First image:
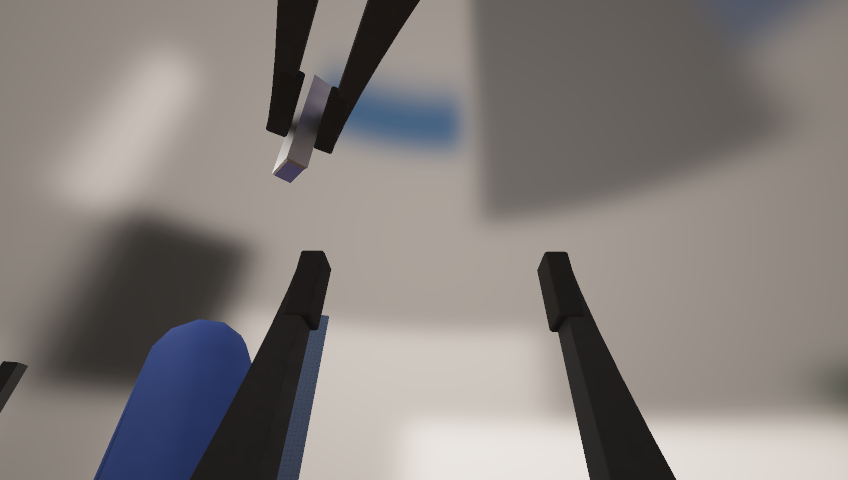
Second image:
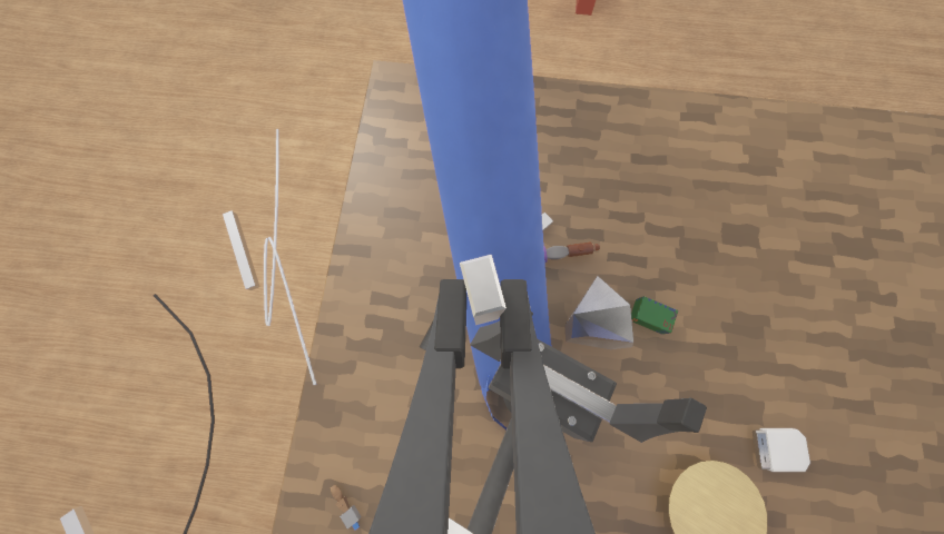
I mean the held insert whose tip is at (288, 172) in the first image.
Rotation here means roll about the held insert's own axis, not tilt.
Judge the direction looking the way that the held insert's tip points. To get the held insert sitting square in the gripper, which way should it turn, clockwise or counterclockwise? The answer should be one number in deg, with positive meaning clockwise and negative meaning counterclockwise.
+15
